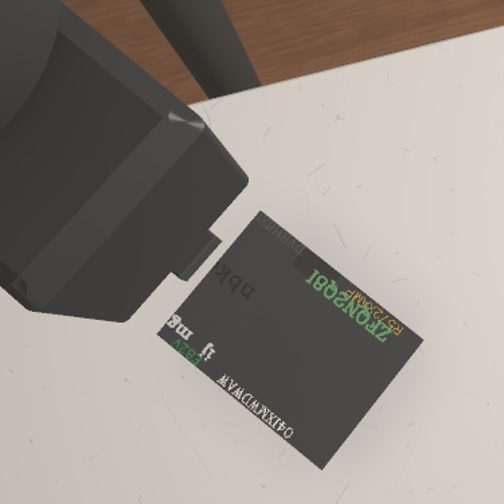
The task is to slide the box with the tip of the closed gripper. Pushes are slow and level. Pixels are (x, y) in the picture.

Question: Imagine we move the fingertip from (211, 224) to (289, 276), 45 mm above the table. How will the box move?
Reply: It slides, and turns clockwise by about 15° (seen from above).
